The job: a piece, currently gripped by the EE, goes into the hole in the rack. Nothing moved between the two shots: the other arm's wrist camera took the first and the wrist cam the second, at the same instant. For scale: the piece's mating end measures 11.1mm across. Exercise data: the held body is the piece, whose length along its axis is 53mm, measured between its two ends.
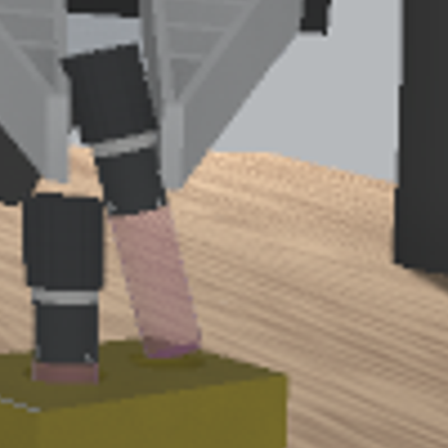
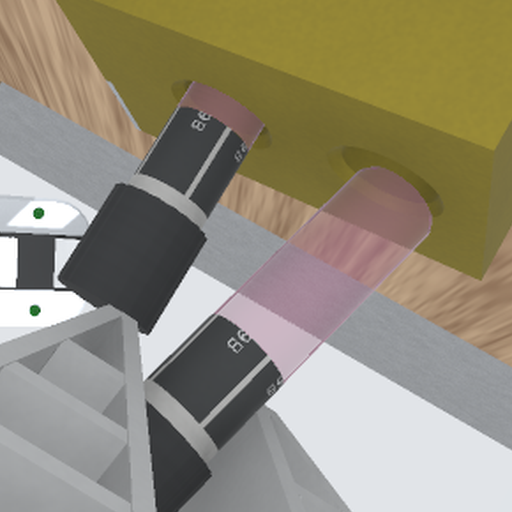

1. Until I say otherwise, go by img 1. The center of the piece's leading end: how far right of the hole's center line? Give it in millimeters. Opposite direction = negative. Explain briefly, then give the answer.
Tip at [174, 351], hole at [166, 360]
Gap along the axis ≈ 1.5 mm
Pushed straight in, it lands at [174, 359]
Its miss has a component of 8.0 px right
Scale that way ≈ 5.38 px/mm
Offset = 8.0 / 5.38 = 1.5 mm
Answer: 1.5

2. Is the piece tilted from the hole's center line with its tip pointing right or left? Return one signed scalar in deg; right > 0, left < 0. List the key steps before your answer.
Tip at [174, 351]
50 mm back along its center line: [103, 69]
If it were straight, that would be at [179, 65]
The difference has a component of 76.3 px left
At about 5.83 px/mm, that's 76.3 / 5.83 = 13.1 mm
Its back end leans asin(13.1 / 50) = 15° that way, so its tip points right
Answer: 15

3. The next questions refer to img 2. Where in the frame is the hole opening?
[383, 182]

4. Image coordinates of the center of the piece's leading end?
[396, 198]

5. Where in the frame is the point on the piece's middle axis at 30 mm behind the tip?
[222, 374]

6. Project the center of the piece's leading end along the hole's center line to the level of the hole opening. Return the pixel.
[402, 188]
